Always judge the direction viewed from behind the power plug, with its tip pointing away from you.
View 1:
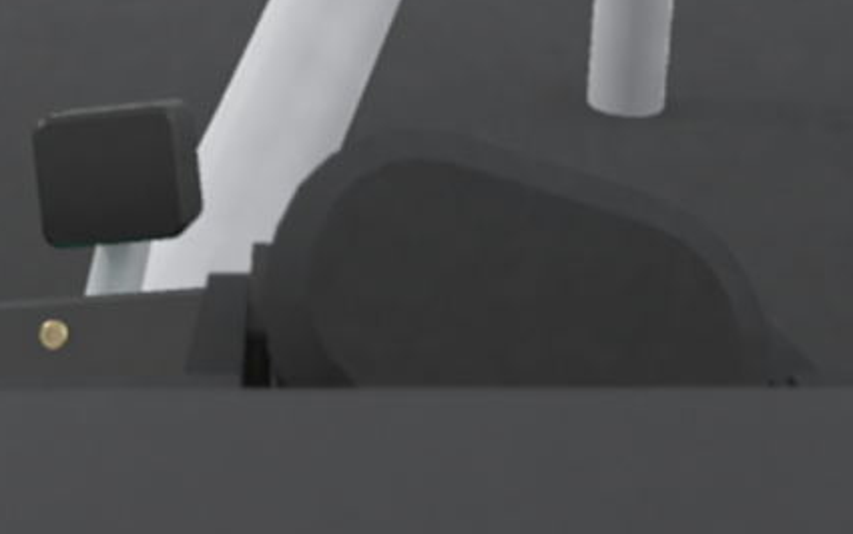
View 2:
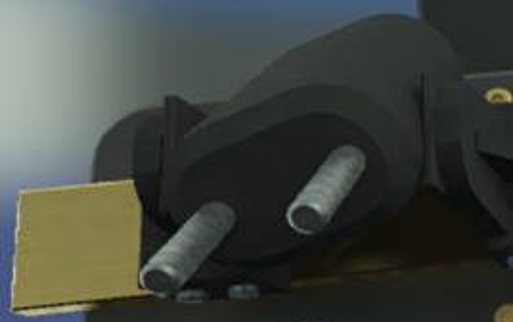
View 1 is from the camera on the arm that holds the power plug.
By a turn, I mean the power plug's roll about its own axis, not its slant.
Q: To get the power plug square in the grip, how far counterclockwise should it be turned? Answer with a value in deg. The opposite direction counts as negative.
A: 19
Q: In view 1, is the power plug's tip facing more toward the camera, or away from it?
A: Away
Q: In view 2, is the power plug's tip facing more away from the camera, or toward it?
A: Toward
